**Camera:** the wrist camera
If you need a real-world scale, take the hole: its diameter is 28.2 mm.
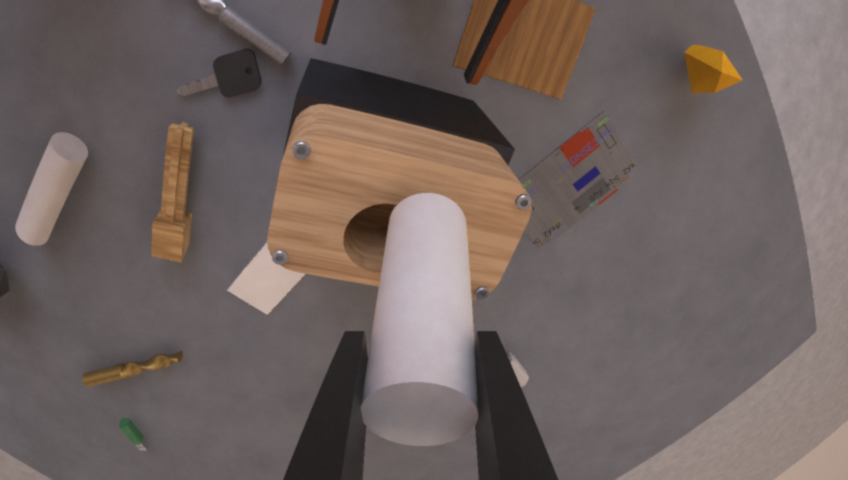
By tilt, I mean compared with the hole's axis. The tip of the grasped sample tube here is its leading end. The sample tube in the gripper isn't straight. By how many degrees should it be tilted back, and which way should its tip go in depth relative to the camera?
2°, tip away from the camera

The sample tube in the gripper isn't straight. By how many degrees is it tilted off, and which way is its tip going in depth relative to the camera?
2°, tip toward the camera

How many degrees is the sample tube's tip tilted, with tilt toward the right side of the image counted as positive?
10°

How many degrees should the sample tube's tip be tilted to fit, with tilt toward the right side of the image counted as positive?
-10°

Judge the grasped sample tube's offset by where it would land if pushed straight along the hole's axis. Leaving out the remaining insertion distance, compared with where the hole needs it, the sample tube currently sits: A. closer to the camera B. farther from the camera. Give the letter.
A

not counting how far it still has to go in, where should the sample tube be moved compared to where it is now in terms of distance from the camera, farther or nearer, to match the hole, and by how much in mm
farther, 6.8 mm

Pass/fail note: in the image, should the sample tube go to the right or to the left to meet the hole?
To the left

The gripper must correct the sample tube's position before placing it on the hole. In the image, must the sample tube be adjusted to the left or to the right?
To the left

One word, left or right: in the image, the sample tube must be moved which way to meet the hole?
left
